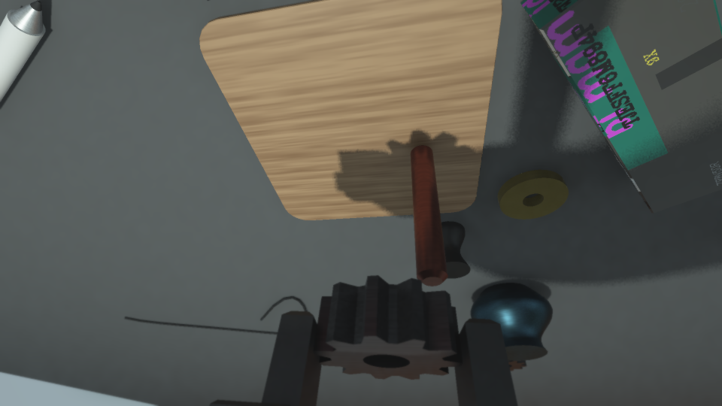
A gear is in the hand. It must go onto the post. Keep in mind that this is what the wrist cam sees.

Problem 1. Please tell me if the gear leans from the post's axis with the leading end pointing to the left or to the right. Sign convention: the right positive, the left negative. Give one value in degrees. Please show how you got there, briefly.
Leading end at (387, 307)
10 mm back along its center line: (386, 340)
If it were straight, that would be at (386, 340)
The difference has a component of 0.0 px to the left
At about 3.45 px/mm, that's 0.0 / 3.45 = 0.0 mm
Its back end leans asin(0.0 / 10) = 0° that way
Final answer: 0
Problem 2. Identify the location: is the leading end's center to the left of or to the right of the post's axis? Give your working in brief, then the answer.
Leading end at (387, 307), post at (432, 281)
Gap along the axis ≈ 9.2 mm
Pushed straight on, it lands at (387, 280)
Its miss has a component of 45.0 px to the left
Scale that way ≈ 3.09 px/mm
Offset = 45.0 / 3.09 = 14.6 mm
Final answer: left
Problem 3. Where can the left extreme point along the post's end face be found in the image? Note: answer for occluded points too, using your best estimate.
(422, 281)
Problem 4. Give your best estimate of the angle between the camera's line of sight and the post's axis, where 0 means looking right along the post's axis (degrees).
63°
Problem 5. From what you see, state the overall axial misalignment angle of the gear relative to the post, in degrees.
0°
